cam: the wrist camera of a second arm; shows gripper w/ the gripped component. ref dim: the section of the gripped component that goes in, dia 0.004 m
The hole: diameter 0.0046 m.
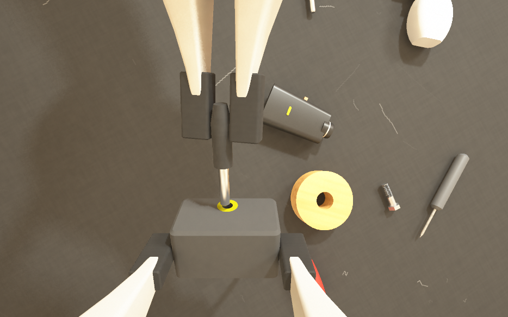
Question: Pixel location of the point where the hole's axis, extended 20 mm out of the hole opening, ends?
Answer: (225, 163)
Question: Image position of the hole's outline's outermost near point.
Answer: (227, 208)
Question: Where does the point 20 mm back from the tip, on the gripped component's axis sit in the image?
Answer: (223, 160)
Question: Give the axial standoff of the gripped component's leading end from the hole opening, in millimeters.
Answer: 3
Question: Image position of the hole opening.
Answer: (227, 205)
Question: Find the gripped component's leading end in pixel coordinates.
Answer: (225, 204)
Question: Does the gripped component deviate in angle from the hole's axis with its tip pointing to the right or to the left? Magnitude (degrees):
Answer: 0°
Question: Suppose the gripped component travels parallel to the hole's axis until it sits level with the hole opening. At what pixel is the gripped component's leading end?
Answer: (225, 209)
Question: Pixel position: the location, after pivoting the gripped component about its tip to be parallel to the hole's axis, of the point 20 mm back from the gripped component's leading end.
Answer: (223, 160)
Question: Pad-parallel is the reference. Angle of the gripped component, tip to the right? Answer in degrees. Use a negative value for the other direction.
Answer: 0
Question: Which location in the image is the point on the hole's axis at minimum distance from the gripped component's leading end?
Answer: (227, 200)
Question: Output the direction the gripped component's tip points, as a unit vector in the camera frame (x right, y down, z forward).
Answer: [0.00, 0.91, 0.41]
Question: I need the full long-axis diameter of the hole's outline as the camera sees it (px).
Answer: 11
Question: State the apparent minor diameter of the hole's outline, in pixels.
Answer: 6
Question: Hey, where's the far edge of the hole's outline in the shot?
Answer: (227, 202)
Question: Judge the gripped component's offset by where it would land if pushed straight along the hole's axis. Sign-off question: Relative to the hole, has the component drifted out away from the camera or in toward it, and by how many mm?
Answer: In toward the camera, 3 mm
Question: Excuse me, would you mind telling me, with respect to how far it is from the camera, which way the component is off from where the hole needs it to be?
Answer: Too near the camera
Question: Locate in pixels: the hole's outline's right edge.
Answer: (232, 205)
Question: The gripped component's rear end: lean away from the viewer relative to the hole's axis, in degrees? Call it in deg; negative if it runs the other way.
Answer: 1
